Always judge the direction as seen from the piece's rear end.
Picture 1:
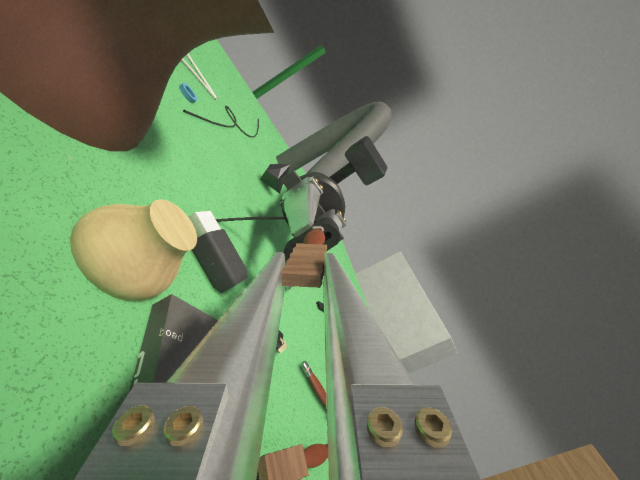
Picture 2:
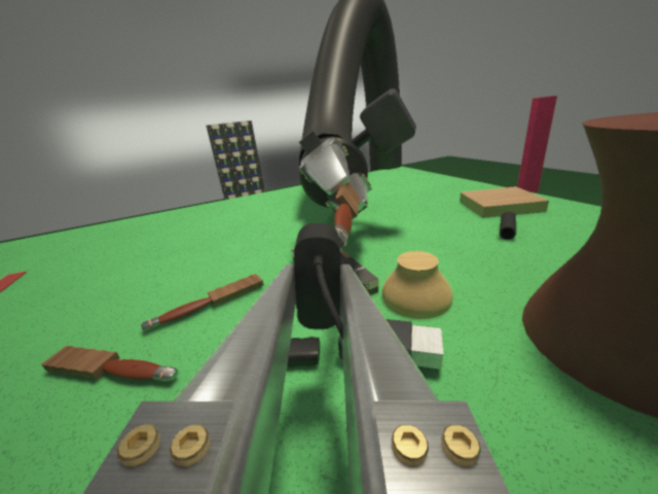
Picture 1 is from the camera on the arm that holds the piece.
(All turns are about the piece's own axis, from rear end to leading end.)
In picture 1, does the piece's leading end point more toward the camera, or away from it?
Away
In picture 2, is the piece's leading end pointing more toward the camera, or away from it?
Toward
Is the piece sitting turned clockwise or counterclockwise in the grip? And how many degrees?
0°
